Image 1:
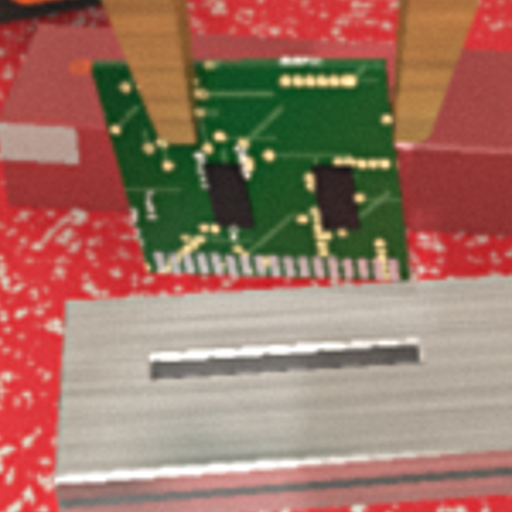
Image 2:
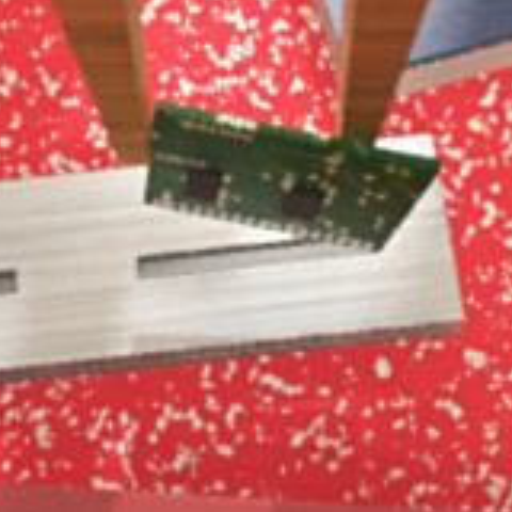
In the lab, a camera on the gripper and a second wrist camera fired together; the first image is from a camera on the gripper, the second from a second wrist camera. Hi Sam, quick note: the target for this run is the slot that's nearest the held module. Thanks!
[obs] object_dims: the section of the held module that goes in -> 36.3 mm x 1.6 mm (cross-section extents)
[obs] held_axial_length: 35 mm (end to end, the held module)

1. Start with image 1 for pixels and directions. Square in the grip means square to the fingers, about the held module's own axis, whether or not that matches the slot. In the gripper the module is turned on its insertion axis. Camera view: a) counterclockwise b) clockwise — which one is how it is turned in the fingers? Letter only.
b
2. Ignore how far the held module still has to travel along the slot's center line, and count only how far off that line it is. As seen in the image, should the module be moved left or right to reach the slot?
Right
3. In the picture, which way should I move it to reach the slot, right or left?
right
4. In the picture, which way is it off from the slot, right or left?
left
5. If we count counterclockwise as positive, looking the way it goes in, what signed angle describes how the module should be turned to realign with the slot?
16°
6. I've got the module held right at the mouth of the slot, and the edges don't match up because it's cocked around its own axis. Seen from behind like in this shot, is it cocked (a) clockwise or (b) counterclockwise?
a
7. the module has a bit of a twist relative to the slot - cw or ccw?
cw
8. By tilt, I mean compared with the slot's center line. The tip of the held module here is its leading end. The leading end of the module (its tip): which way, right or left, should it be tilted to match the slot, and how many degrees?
Left, 9°
